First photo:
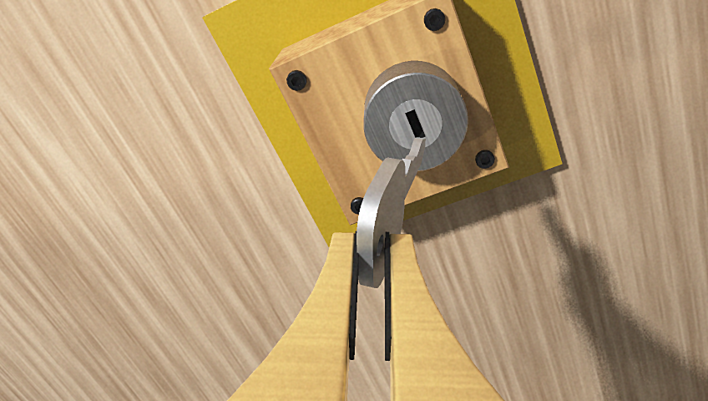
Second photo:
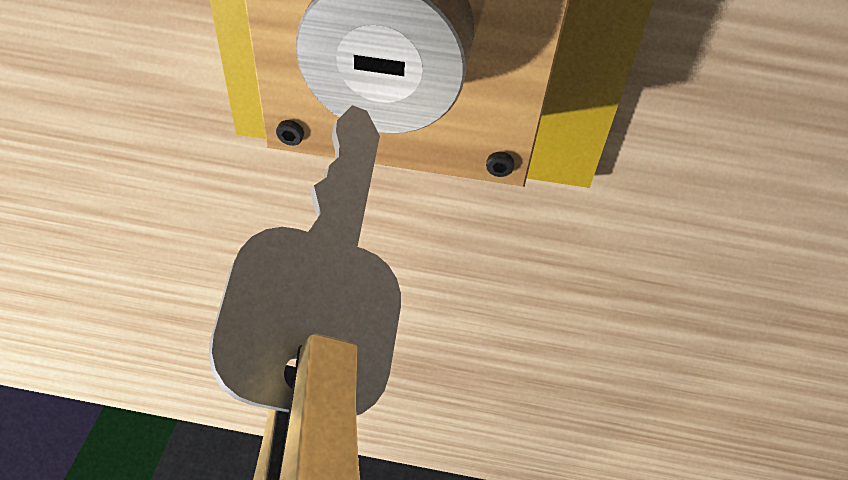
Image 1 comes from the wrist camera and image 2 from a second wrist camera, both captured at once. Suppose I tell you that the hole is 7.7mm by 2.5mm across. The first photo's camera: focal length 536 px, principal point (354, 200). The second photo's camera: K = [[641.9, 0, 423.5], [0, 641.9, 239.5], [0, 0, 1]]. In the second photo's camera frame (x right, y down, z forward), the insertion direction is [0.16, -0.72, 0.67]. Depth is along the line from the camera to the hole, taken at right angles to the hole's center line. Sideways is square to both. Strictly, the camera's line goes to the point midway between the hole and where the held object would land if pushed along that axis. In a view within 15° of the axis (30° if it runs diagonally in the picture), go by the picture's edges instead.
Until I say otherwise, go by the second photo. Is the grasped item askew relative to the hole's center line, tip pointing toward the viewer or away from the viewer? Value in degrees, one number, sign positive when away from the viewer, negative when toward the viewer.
-18
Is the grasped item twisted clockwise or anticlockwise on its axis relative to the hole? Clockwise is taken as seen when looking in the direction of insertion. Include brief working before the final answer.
Across its tip, its midline runs from (350, 108) to (364, 113)
Matched to the hole, that would run from (349, 110) to (365, 112)
So it's rolled about 24° clockwise
Answer: Clockwise
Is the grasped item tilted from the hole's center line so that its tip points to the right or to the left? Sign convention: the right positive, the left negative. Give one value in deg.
-7
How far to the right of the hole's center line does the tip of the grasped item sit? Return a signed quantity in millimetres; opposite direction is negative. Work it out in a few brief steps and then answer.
Tip at (357, 111), hole at (379, 65)
Gap along the axis ≈ 12.7 mm
Pushed straight in, it lands at (376, 60)
Its miss has a component of 4.1 px to the left
Scale that way ≈ 6.84 px/mm
Offset = 4.1 / 6.84 = 0.6 mm
Answer: -0.6
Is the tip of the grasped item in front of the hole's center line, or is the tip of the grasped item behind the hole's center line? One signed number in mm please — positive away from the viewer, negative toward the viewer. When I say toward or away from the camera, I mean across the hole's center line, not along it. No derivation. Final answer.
-0.6
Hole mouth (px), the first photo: (415, 124)
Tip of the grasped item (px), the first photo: (421, 141)
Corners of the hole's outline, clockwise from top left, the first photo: (404, 113), (414, 109), (425, 136), (416, 140)
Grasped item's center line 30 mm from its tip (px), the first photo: (382, 223)
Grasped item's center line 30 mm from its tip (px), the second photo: (309, 325)
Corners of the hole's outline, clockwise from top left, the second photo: (353, 54), (405, 61), (404, 76), (354, 69)
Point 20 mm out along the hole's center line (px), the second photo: (347, 150)
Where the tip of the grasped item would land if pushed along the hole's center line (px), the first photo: (417, 122)
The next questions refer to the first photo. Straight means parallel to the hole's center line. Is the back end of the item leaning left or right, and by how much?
Left, 19°
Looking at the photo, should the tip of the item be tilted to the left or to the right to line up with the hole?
To the left.
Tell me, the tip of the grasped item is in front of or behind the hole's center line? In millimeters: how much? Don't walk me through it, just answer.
In front, 0.5 mm
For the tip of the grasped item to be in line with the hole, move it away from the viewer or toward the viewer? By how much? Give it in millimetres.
Away, 0.5 mm
